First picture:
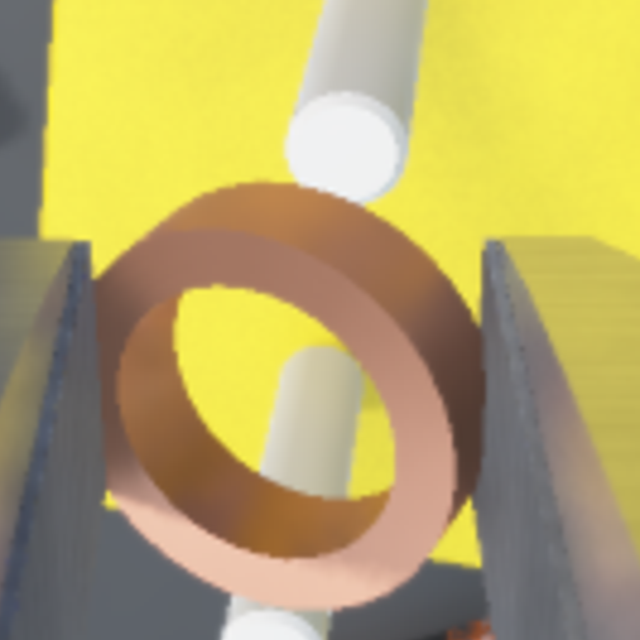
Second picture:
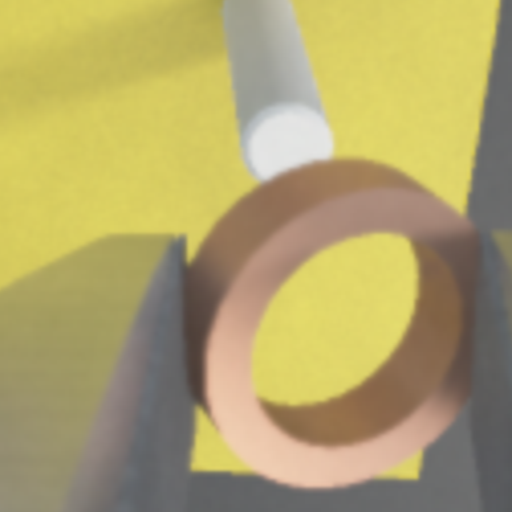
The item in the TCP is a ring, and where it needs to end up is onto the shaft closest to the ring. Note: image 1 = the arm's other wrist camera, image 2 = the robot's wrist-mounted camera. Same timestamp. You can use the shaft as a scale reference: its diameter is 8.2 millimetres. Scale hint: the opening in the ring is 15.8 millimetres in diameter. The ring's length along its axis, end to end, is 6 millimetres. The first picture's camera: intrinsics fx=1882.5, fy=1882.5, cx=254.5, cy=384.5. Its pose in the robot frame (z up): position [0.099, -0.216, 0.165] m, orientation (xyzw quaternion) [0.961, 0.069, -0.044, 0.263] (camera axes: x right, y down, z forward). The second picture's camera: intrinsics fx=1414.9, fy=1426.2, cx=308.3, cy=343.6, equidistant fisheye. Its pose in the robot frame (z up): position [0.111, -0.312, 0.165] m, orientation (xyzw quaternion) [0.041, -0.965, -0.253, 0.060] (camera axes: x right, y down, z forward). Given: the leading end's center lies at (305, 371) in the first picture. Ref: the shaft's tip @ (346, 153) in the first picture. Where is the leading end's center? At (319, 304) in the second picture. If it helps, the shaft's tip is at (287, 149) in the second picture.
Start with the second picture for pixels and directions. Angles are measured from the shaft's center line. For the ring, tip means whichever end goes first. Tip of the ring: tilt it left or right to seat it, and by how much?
Right by 19°

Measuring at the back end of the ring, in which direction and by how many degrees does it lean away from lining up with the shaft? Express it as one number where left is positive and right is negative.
-19°
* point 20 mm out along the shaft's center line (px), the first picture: (318, 290)
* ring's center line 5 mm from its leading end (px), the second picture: (351, 335)
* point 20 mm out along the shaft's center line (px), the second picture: (309, 247)
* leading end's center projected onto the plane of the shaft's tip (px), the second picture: (285, 149)
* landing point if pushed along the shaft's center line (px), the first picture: (348, 154)

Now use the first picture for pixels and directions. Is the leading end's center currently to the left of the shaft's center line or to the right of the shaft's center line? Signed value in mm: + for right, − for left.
0.2
